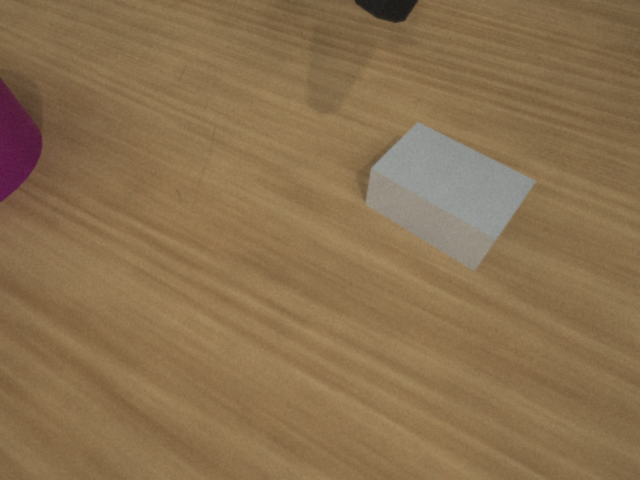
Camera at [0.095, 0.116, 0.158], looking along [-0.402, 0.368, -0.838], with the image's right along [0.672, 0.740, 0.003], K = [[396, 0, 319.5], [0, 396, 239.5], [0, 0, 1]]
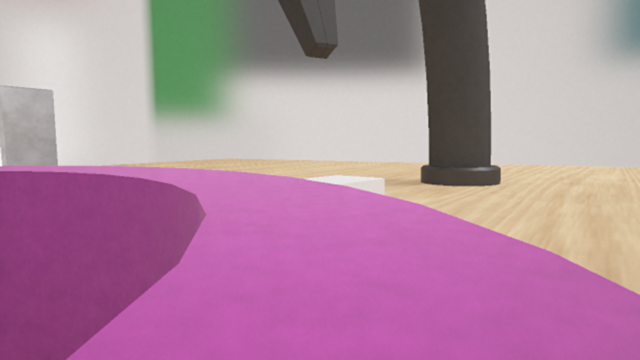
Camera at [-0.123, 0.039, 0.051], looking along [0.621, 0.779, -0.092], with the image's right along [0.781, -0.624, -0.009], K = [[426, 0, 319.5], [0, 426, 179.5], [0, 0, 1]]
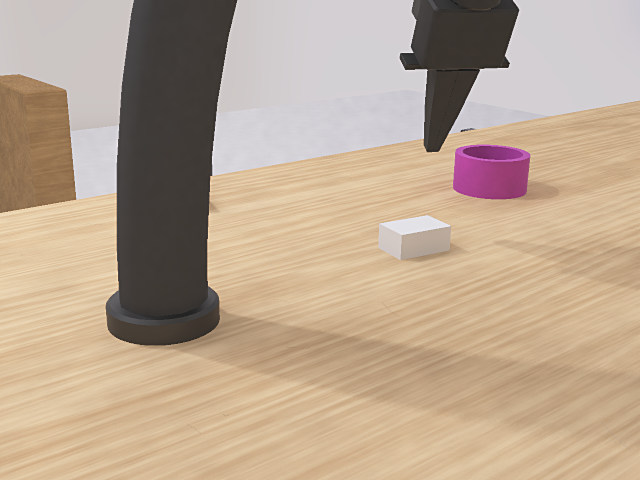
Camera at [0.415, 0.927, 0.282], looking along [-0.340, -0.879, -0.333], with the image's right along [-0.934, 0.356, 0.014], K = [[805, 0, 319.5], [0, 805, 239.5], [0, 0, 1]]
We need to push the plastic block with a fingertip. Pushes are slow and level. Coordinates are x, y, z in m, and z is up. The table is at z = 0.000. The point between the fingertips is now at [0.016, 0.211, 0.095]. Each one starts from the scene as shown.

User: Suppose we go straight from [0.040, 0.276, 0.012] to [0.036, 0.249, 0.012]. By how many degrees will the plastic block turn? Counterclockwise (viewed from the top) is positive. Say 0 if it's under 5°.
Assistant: 10

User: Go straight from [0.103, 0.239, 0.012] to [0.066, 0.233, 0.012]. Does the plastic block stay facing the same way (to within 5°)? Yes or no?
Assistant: No

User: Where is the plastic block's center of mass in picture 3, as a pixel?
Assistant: [414, 237]
